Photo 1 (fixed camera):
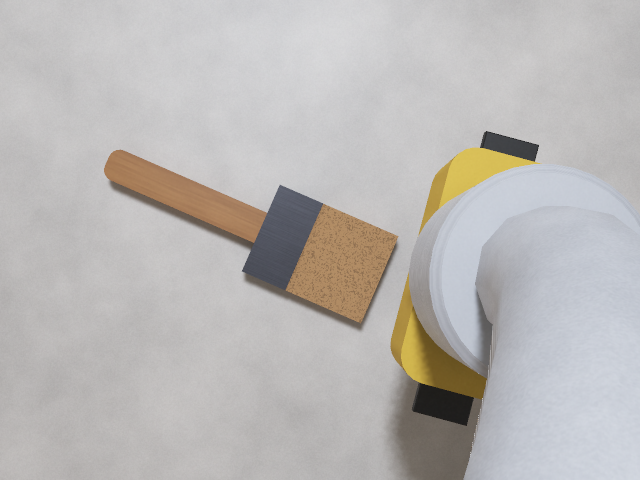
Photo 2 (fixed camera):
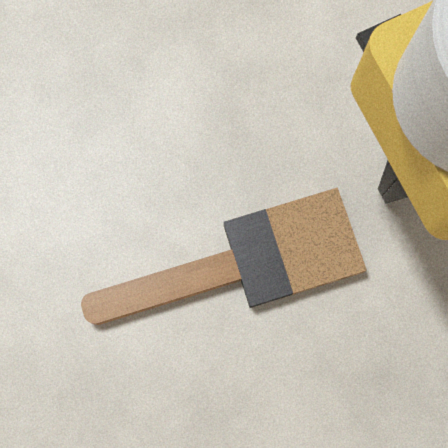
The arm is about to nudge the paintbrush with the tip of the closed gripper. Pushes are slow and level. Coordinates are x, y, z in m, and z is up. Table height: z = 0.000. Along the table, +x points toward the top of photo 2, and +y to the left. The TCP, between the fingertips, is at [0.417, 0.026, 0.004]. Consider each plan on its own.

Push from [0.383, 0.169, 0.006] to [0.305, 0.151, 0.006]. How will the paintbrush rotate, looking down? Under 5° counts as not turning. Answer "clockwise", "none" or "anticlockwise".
anticlockwise

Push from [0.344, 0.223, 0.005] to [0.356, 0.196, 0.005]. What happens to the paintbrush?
It slides along with almost no turn.

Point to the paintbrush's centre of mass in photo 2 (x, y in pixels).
[246, 262]
